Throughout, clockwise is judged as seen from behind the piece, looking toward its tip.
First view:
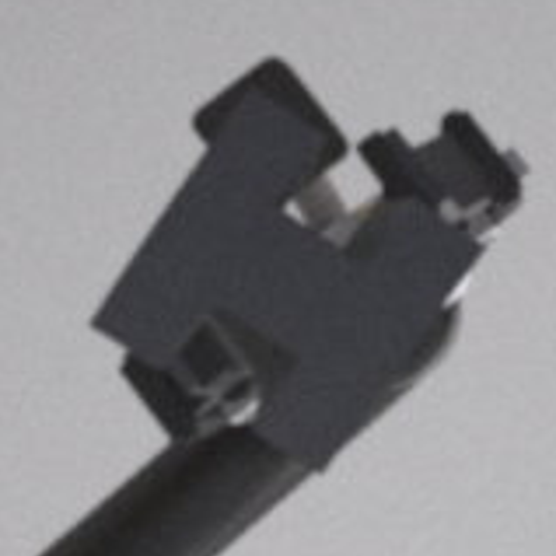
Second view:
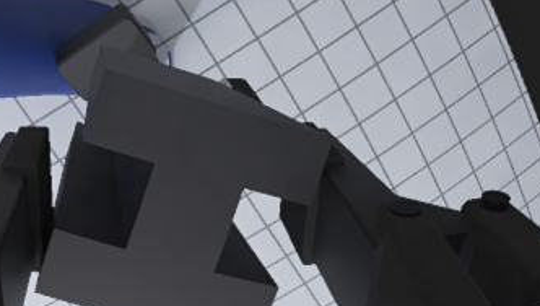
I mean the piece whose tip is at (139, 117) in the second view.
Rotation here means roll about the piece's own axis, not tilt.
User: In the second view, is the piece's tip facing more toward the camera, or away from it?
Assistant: away
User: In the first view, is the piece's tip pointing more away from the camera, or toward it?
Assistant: toward
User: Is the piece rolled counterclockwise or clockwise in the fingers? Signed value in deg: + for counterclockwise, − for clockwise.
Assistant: -18.1
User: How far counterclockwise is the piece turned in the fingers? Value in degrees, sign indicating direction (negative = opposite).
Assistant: -18.1
